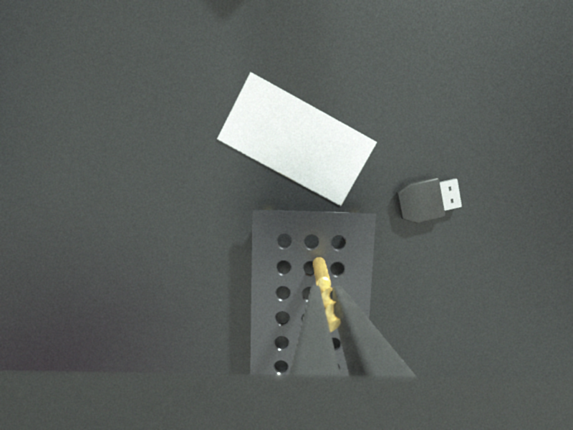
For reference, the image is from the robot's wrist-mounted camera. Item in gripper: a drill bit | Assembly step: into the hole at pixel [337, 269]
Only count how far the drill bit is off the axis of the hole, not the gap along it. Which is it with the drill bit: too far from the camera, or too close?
Too close to the camera, 6.4 mm.
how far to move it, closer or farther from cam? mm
farther, 6.4 mm
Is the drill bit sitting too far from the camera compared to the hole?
No
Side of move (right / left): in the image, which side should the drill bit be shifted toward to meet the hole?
Right
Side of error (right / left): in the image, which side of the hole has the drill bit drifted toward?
Left
